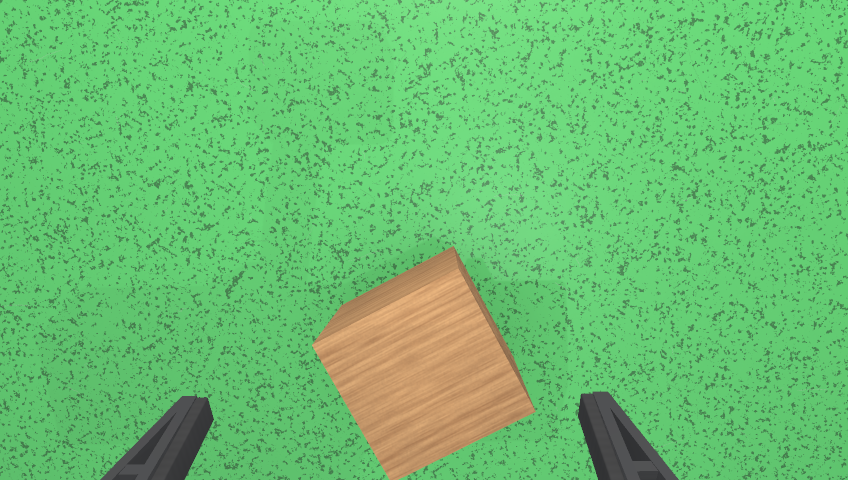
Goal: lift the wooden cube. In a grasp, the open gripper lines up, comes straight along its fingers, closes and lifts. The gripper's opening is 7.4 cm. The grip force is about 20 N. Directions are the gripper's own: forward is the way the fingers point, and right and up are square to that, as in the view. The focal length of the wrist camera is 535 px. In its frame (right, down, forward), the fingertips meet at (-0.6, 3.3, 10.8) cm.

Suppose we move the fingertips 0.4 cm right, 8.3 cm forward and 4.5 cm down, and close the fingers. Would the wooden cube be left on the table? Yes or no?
No

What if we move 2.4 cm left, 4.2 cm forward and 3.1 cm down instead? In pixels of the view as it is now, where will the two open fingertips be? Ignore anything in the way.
(206, 382) and (453, 379)

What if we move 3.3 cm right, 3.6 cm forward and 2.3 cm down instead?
(390, 373) and (658, 370)

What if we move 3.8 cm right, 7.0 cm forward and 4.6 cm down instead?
(415, 359) and (625, 357)
